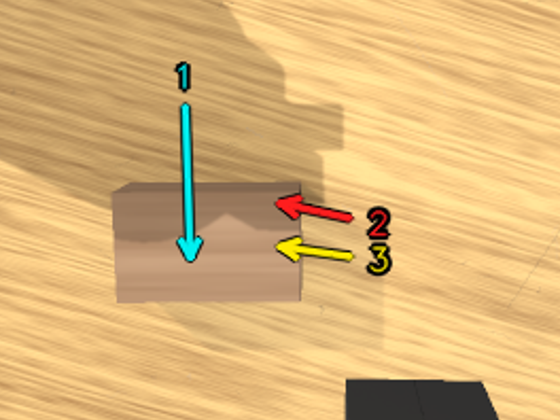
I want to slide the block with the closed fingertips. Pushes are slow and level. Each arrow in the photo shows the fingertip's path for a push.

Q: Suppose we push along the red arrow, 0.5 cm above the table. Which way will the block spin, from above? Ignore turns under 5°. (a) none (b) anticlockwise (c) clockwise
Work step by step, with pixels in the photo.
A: The push goes from [349, 218] to [280, 203].
In the photo, it goes mostly left.
The center of mass is at [211, 240]. Projected to the push's height, it's at [214, 236].
The push's line passes above the center of mass.
Pushing left, above the center of mass, turns it counterclockwise.
Answer: b
